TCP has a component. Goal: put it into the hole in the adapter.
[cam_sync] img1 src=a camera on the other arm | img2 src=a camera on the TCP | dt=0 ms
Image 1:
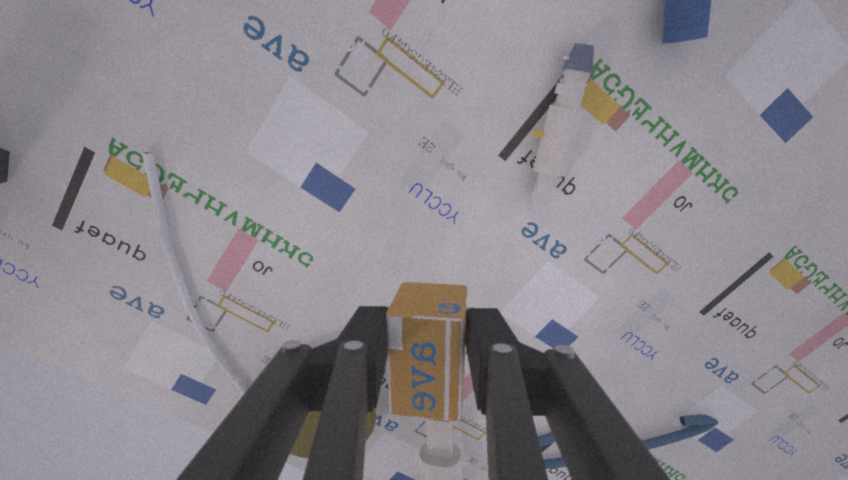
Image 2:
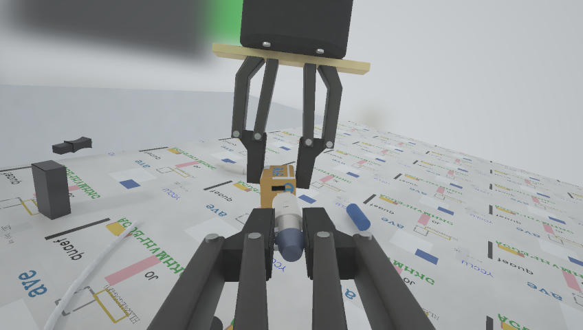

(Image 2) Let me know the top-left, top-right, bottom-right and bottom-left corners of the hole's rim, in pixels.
[271, 186], [284, 185], [285, 190], [271, 190]

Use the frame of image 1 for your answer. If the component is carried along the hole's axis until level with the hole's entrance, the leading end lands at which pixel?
[439, 400]

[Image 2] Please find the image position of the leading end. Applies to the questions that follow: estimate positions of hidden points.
[284, 194]

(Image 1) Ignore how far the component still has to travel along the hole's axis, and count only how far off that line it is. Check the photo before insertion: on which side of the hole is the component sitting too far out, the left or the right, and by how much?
The right, 3.8 mm

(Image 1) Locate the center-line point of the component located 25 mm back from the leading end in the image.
[440, 475]

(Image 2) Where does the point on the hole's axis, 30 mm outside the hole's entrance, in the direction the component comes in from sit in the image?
[277, 204]

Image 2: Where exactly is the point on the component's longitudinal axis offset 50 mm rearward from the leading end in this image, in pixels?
[288, 229]

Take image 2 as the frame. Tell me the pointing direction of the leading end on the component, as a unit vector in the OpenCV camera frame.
[-0.07, -0.22, 0.97]

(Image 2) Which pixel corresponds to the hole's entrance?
[278, 188]

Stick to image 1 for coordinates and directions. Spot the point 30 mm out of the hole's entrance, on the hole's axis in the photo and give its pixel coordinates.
[427, 473]

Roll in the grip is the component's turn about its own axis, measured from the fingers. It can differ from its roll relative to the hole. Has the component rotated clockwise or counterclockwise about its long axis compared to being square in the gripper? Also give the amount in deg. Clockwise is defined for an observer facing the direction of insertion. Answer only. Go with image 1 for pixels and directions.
Counterclockwise, 6 deg

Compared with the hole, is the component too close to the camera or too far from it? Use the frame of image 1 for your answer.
Too far

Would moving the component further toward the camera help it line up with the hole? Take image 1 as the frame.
Yes

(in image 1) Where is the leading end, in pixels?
[438, 417]

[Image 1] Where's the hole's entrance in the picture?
[427, 403]

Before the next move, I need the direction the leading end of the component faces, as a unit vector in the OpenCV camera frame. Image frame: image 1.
[-0.04, -0.96, -0.28]

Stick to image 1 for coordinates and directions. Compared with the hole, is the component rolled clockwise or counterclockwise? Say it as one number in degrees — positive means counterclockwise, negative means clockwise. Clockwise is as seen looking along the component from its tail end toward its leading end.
6

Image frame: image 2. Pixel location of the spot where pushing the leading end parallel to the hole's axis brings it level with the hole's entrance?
[283, 191]

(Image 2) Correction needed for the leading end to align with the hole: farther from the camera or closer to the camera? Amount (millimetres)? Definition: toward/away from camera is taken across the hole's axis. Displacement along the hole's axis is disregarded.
Closer, 1.8 mm
